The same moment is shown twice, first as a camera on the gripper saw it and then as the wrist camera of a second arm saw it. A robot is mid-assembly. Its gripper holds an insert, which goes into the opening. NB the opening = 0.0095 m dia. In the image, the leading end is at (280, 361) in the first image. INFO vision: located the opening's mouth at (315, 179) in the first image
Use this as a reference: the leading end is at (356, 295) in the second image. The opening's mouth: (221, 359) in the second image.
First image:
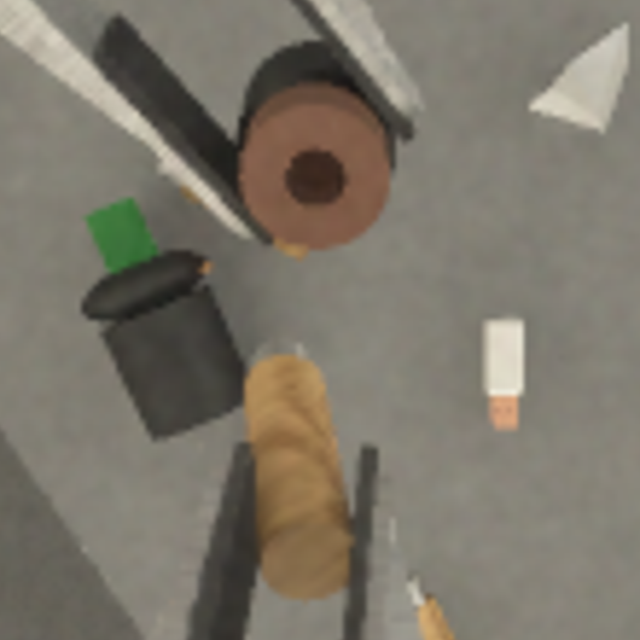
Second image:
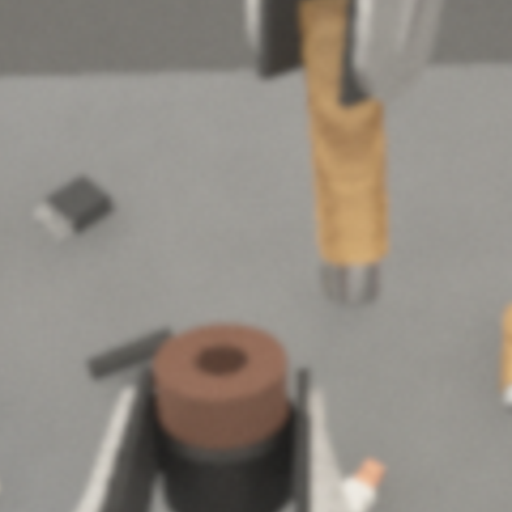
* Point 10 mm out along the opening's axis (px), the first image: (314, 204)
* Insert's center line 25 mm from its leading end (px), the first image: (292, 441)
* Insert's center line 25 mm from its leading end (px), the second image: (349, 173)
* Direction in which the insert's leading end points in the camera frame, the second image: [0.08, 0.86, 0.51]
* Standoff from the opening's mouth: 1 mm
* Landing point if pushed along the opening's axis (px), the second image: (356, 298)
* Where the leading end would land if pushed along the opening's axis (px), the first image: (280, 359)

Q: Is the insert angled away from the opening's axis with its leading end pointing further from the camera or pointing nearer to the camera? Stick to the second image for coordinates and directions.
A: Nearer

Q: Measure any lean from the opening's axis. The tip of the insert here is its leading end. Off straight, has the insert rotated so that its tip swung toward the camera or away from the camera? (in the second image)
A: Toward the camera

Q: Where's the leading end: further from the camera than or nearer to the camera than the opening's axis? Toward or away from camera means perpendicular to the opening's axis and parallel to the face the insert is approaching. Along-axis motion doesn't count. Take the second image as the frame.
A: Further

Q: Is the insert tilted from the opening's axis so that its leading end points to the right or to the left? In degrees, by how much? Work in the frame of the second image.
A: 5° right

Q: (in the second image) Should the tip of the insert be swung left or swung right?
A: It should be swung left.

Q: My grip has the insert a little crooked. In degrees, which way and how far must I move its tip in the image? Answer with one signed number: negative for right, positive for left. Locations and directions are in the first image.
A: -6°

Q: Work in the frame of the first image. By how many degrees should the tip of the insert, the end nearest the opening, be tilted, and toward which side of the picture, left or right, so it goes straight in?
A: 6° to the right

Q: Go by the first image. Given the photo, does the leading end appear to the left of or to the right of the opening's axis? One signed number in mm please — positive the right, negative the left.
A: -4

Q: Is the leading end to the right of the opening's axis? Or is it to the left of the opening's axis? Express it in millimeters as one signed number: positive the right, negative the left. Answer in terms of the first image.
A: -4
